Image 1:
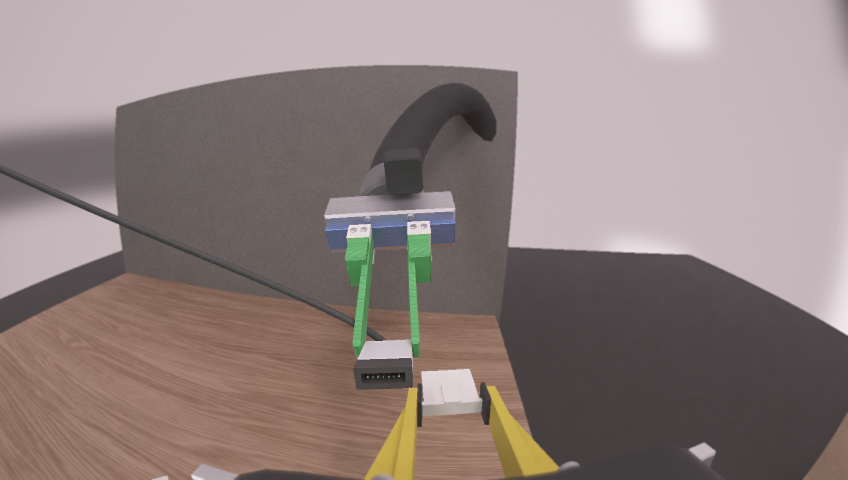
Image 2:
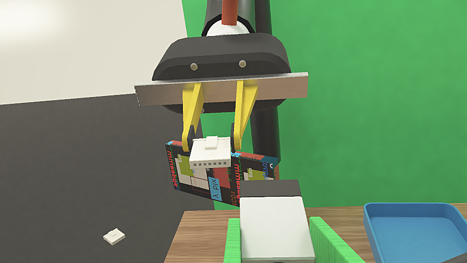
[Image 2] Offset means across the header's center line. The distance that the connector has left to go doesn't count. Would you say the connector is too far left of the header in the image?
Yes
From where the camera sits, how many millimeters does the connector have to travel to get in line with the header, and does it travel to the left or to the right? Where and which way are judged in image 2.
28 mm, to the right
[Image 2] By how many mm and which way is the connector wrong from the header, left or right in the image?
28 mm left
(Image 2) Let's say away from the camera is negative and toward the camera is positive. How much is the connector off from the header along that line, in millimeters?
+5 mm
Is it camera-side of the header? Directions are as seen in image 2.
Yes.
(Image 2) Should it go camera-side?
No.
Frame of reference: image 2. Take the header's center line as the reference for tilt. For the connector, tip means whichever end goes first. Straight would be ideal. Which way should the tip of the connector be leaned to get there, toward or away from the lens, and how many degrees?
Away from the lens, 10°
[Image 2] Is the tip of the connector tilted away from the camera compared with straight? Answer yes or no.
no
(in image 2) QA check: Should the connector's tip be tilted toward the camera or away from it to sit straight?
The tip should be tilted 10° away from the camera.
